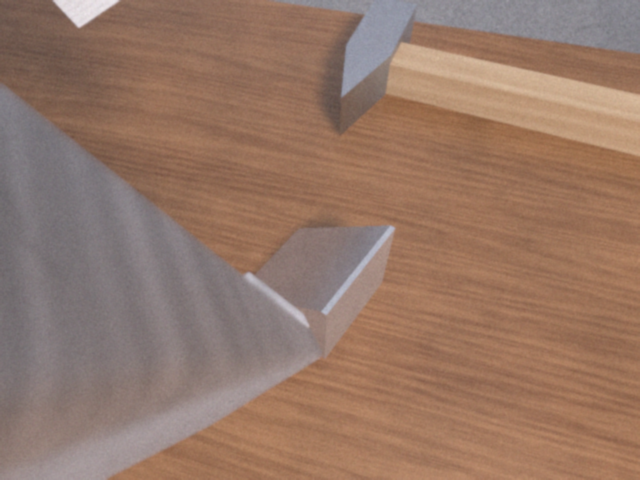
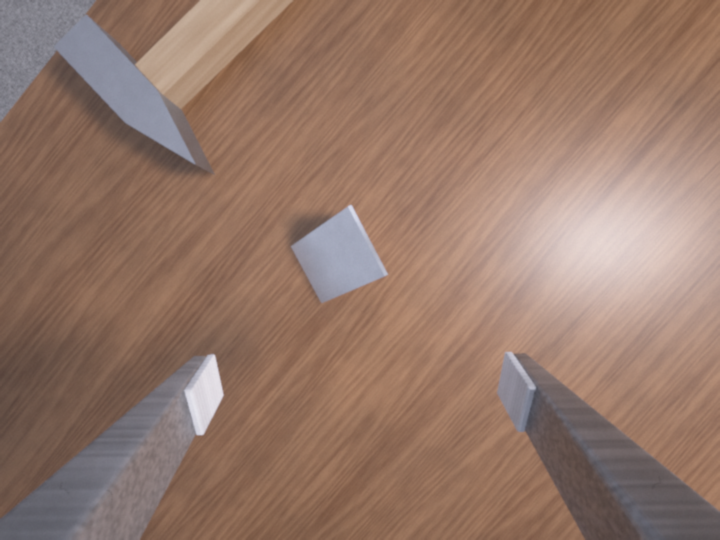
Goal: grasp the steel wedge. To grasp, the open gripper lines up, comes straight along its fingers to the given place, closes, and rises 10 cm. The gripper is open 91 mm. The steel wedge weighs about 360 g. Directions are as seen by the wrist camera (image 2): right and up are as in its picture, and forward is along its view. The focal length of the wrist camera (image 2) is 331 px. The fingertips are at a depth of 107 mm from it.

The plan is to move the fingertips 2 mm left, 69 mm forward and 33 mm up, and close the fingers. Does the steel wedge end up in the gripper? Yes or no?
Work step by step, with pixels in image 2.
Open fingertips: (271, 272) and (442, 271)
Their height above the table: 46 mm
Way in: clear.
Between the pads: nothing. They close 4 mm short of it.
Answer: No
